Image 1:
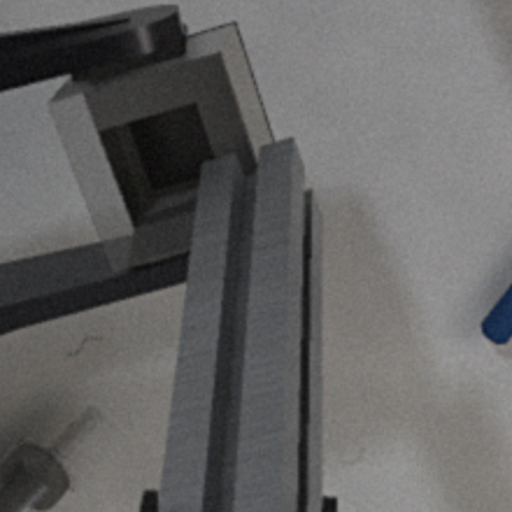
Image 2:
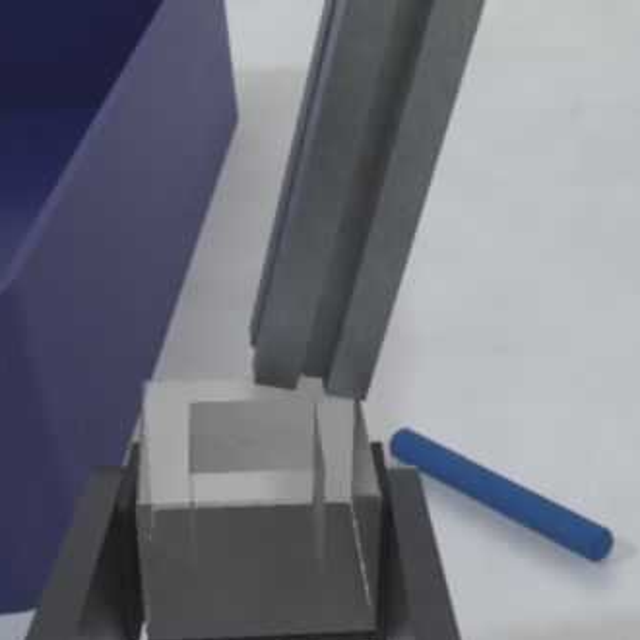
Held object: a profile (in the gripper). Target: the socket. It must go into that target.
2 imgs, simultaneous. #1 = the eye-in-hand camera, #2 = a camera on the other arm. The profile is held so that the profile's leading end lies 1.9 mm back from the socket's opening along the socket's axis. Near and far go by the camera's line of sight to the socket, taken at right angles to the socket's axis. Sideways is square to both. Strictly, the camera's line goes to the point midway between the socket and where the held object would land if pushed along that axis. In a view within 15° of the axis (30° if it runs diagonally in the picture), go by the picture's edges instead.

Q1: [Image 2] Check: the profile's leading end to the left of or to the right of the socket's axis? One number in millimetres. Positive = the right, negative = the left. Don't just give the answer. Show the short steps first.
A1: Tip at [305, 363], socket at [254, 434]
Gap along the axis ≈ 1.9 mm
Pushed straight in, it lands at [305, 375]
Its miss has a component of 51.1 px to the right
Scale that way ≈ 7.61 px/mm
Offset = 51.1 / 7.61 = 6.7 mm
Final answer: +6.7
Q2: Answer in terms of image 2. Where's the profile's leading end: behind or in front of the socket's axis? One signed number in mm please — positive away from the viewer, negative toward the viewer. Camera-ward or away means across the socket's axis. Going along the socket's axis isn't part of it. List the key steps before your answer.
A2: Image 2: tip at [305, 363], socket at [254, 434]
Image 1: tip at [263, 190], socket at [164, 166]
Let g be the gap along the axis, d the offset away from image 2's camera, and s the offset to the right in image 2
s ≈ 6.7 mm
In image 2 it looks 9.5 mm out along the axis: 0.84 g + 0.55 d - 0.01 s = 9.5
In image 1 it looks -4.0 mm out along the axis: 0.32 g - 0.63 d + 0.7 s = -4.0
Solving: g = 1.8 mm, d = 14.7 mm
Final answer: +14.7
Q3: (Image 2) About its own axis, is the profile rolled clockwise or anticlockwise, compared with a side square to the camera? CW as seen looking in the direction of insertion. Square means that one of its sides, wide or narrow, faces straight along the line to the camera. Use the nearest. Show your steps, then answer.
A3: Across its tip, its midline runs from [251, 354] to [359, 372]
Square to the camera, that would run from [252, 349] to [359, 377]
So it's rolled about 12° anticlockwise
Final answer: Anticlockwise
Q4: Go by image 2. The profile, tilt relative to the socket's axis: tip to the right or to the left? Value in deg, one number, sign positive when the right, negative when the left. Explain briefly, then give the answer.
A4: Tip at [305, 363]
30 mm back along its center line: [360, 155]
If it were straight, that would be at [308, 149]
The difference has a component of 52.5 px to the right
At about 8.17 px/mm, that's 52.5 / 8.17 = 6.4 mm
Its rear end leans asin(6.4 / 30) = 12° that way, so its tip points to the left
Final answer: -12
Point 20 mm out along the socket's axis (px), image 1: [144, 206]
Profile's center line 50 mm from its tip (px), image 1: [251, 378]
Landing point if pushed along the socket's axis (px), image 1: [264, 187]
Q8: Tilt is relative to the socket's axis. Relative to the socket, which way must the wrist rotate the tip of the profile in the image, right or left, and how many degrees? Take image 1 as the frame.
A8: Right, 7 degrees
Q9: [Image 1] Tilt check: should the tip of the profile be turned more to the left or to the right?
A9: right
